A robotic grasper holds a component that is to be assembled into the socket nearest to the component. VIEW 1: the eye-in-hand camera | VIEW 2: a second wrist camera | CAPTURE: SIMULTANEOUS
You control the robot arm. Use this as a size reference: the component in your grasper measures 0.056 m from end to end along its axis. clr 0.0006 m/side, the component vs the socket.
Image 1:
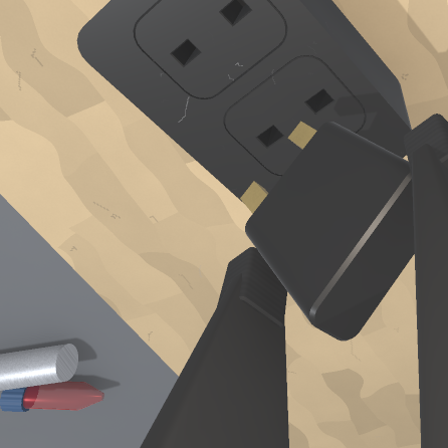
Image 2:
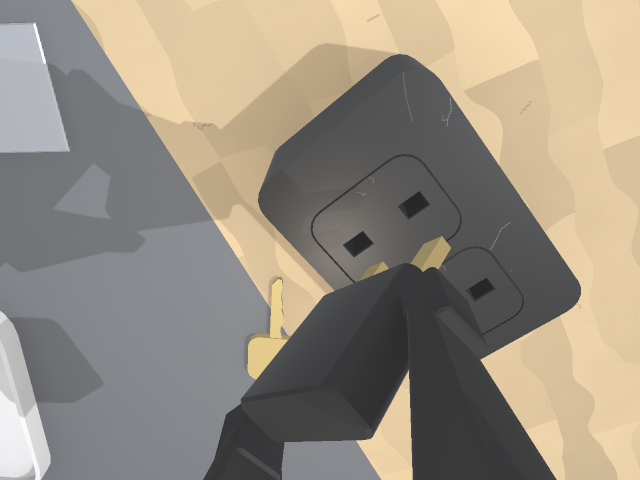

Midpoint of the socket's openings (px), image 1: (294, 119)
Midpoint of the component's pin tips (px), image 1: (275, 162)
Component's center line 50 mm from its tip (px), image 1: (367, 241)
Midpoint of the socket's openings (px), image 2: (385, 225)
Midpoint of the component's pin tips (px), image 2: (407, 257)
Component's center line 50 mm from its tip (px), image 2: (312, 396)
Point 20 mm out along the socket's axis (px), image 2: (392, 254)
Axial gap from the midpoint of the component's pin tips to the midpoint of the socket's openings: 23 mm
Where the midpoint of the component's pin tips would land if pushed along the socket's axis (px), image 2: (397, 222)
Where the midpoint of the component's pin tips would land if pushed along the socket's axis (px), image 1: (283, 122)
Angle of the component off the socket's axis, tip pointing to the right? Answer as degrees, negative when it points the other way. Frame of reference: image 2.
32
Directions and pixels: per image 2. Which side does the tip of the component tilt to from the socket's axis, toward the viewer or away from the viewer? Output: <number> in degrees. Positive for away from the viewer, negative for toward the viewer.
-4
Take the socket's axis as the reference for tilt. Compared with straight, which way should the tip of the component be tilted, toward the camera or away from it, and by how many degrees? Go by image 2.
Away from the camera, 4°
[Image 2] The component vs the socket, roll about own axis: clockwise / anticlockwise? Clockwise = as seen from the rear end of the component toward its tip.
Anticlockwise
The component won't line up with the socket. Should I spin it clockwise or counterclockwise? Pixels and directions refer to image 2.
Spin it 3° clockwise.
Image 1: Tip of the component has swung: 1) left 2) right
1
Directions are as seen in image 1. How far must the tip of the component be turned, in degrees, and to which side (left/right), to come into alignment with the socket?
26 degrees, right
